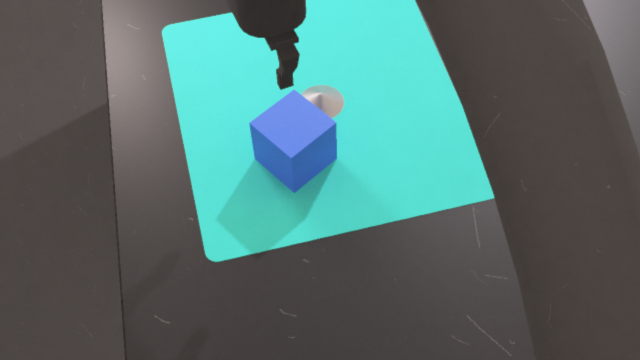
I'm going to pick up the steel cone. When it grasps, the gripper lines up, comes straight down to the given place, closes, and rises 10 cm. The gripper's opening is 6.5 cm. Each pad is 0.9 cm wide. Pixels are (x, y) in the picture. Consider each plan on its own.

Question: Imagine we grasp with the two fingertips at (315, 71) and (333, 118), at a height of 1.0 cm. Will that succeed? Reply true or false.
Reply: false

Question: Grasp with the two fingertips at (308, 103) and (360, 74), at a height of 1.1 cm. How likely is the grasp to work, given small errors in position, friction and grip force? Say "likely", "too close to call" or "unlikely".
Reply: unlikely

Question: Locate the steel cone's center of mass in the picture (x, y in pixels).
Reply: (320, 100)
